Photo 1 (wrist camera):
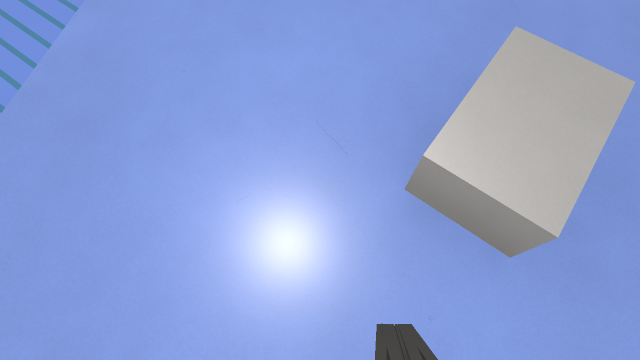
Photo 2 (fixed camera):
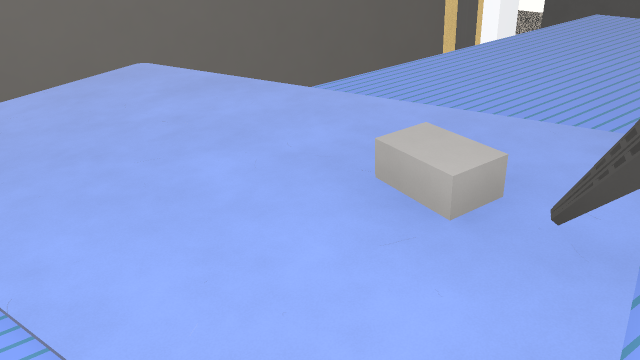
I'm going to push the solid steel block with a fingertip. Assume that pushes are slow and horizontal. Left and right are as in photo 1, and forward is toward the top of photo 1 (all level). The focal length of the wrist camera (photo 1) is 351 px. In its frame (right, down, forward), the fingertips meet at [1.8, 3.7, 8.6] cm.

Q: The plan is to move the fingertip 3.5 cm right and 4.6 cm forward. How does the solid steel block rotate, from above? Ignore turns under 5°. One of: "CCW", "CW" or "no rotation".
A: no rotation

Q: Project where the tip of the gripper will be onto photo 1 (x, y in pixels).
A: [497, 163]
